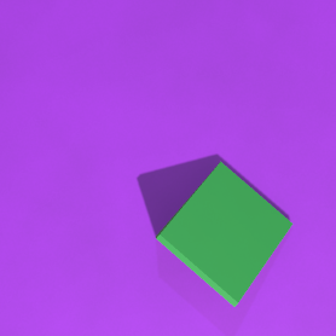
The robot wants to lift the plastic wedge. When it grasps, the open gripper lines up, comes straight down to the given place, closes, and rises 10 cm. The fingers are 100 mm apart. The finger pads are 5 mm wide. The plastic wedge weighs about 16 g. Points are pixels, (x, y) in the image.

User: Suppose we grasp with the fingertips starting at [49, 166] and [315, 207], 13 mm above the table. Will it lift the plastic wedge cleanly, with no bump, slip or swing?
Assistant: No
